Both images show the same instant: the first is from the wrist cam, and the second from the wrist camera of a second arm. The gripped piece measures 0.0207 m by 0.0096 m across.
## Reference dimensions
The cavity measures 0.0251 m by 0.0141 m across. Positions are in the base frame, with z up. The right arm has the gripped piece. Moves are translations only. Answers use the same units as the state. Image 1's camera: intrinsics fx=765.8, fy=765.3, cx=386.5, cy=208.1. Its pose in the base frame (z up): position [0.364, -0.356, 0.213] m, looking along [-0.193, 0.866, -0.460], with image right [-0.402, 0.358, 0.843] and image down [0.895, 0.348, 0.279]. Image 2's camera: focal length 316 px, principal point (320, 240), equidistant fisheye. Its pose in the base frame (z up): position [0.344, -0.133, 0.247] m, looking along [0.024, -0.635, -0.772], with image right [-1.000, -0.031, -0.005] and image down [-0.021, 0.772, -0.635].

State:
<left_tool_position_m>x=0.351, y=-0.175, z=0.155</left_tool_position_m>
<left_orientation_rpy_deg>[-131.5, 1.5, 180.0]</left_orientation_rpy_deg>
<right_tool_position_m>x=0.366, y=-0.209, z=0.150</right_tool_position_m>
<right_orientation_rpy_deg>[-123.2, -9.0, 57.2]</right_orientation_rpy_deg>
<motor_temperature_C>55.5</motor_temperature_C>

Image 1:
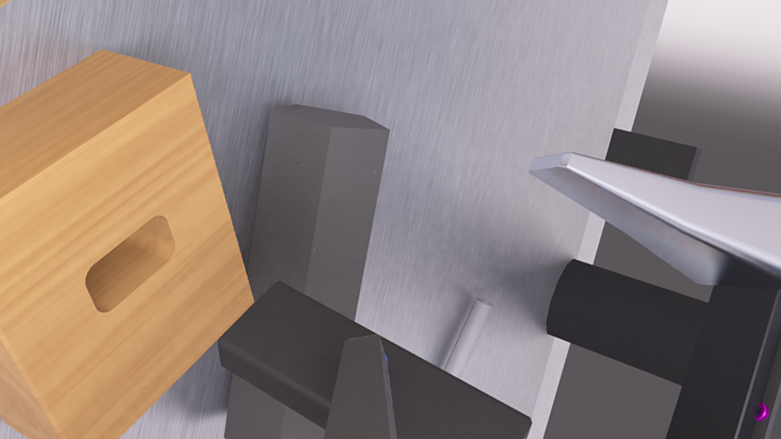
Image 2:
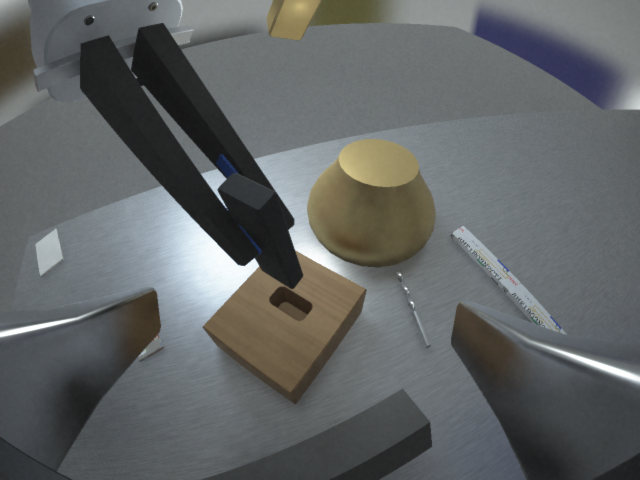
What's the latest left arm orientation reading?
[-131.5, 1.5, 180.0]

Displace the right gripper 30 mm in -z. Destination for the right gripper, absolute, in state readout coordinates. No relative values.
x=0.366, y=-0.209, z=0.120
